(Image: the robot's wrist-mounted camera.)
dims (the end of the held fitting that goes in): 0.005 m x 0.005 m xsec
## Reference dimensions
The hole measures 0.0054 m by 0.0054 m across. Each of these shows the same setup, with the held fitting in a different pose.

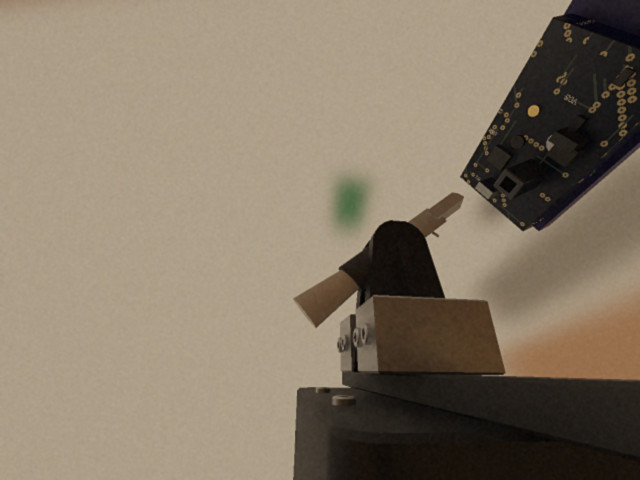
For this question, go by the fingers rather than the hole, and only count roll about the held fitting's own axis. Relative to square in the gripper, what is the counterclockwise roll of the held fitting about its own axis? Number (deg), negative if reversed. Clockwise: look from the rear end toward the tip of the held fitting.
21

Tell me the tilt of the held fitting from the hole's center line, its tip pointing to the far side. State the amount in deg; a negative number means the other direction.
2

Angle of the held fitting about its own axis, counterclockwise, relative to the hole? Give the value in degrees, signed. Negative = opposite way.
9

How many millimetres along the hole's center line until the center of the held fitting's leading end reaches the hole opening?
22.0 mm

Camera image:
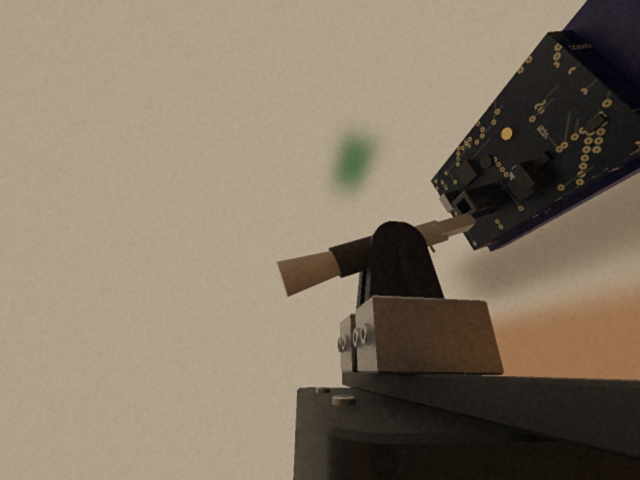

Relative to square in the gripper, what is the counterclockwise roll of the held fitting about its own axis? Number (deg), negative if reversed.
6

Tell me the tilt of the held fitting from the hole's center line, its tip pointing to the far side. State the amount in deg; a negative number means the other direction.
0

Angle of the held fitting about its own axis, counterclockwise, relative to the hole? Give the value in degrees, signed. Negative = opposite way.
6

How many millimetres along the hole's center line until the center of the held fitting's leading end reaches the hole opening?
0.1 mm
